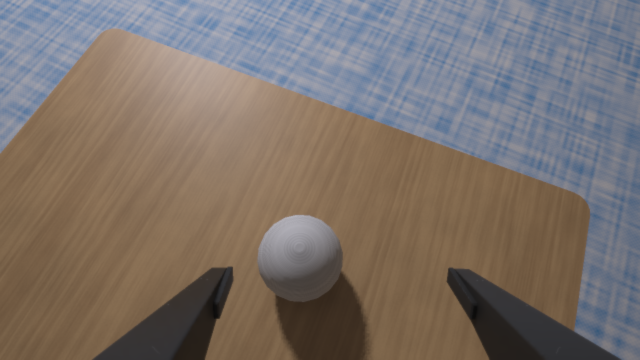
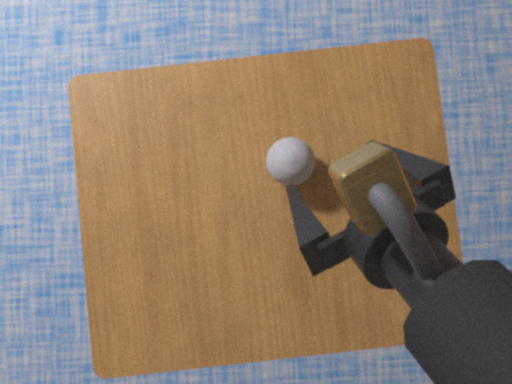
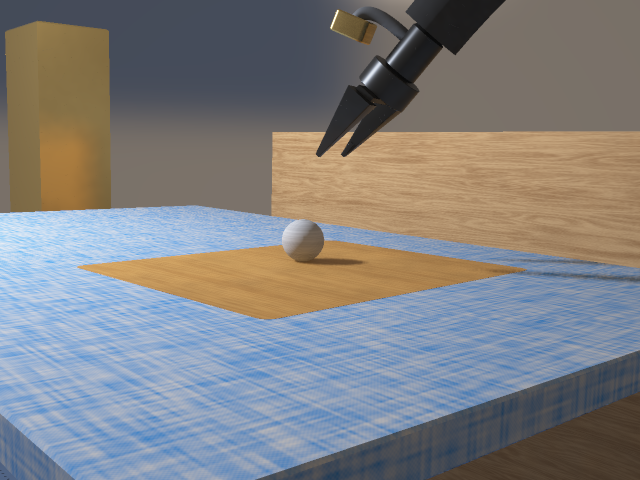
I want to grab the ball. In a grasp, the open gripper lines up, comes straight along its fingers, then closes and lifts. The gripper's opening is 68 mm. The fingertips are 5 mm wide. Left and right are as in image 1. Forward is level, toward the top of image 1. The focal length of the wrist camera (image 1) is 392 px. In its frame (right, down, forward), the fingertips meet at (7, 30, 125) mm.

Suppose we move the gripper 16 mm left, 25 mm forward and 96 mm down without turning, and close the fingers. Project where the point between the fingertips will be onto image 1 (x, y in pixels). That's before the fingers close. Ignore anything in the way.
(298, 258)

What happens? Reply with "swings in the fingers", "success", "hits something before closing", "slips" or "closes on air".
success

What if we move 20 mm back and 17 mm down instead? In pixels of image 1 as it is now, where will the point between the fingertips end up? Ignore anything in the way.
(338, 343)

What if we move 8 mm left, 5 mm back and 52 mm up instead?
(318, 255)

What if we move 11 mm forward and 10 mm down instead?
(338, 248)

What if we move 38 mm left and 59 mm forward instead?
(237, 113)

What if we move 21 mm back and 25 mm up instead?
(350, 345)
